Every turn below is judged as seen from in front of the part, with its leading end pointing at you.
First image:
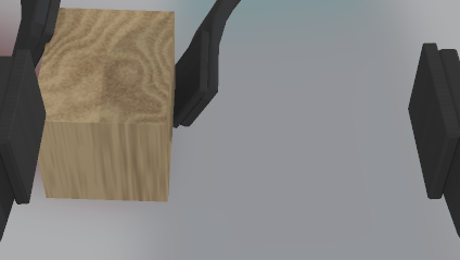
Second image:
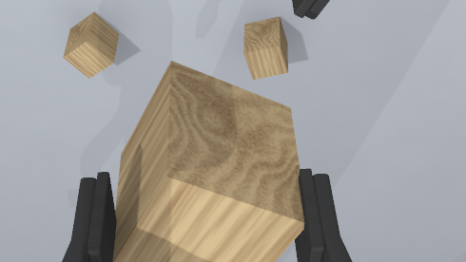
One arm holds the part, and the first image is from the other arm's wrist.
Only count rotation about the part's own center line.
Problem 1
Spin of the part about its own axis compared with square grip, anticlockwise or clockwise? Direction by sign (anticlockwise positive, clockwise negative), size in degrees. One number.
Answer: +27
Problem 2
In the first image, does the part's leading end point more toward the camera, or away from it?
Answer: toward
